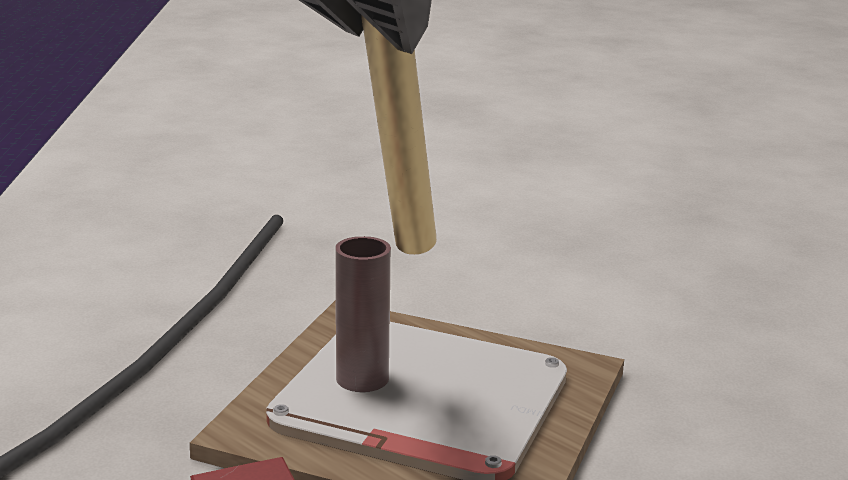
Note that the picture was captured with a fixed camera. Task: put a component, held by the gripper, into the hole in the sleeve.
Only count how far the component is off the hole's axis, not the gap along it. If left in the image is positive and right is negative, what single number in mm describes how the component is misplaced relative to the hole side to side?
-15 mm
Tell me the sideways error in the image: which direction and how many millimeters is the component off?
Right, 15 mm
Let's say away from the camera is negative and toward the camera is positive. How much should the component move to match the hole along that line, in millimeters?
-4 mm
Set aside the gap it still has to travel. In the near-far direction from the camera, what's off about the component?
It's too near the camera.
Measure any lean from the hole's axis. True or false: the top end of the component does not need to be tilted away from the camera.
False
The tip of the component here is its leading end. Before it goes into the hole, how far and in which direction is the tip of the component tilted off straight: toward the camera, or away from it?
19° away from the camera
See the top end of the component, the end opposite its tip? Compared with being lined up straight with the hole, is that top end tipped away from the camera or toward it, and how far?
Toward the camera, 19 degrees.
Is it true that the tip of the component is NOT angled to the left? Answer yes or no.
yes
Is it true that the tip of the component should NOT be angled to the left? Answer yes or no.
no
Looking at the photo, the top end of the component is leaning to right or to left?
left
